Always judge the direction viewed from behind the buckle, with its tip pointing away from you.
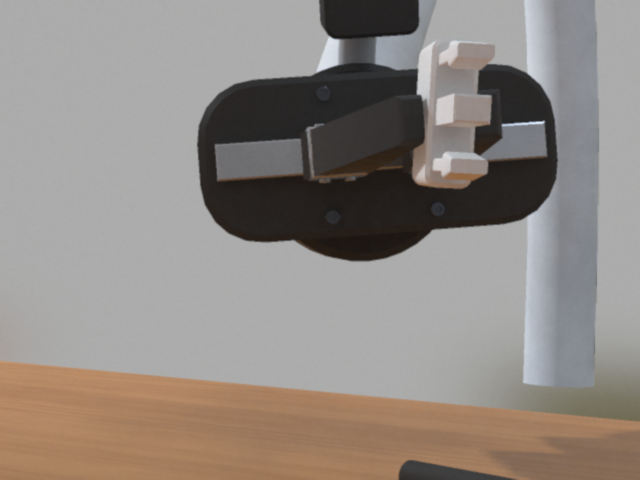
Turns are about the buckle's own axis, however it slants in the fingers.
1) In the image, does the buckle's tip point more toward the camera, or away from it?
toward
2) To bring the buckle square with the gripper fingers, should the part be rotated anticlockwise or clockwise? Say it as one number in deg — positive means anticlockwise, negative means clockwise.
-7
